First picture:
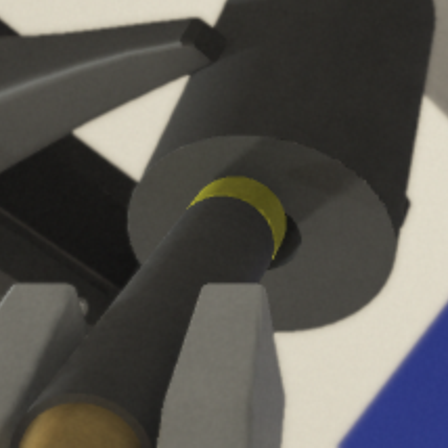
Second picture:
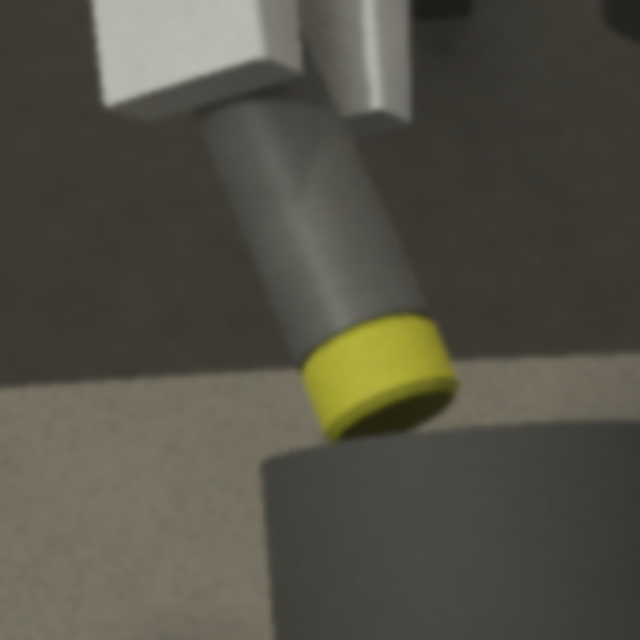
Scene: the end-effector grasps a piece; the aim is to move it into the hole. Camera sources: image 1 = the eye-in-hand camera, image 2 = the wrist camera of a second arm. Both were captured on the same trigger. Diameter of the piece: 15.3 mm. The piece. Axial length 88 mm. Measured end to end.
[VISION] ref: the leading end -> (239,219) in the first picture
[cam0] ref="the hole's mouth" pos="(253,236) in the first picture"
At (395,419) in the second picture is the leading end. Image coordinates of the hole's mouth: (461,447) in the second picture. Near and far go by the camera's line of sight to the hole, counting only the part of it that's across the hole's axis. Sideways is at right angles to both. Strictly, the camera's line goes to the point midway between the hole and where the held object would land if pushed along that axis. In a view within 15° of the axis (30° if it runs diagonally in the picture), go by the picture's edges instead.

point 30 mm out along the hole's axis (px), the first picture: (204,386)
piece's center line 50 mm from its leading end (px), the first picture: (123,395)
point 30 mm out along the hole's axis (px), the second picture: (434,165)
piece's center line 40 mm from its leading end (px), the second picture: (265,110)
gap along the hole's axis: 3.8 mm
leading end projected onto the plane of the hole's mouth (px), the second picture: (398,455)
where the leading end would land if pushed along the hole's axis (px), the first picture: (245,203)

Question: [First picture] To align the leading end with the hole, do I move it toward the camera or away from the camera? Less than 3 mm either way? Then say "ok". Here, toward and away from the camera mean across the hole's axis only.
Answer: away

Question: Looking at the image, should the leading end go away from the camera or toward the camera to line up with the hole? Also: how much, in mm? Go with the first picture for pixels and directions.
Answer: away, 6.6 mm

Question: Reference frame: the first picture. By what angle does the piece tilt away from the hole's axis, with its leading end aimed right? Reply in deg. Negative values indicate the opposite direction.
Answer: 7

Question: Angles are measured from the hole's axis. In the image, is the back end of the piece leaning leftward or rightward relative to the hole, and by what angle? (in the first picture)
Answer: Leftward, 7°

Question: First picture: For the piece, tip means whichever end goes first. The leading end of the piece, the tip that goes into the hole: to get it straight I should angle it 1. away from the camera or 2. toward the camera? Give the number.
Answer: 2

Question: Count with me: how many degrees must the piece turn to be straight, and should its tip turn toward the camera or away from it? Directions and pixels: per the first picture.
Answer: 19 degrees, toward the camera.

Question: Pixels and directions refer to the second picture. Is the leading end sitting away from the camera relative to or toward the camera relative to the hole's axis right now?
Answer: away

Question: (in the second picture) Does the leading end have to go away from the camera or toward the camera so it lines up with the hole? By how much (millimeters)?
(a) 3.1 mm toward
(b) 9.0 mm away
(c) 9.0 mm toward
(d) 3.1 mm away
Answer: a
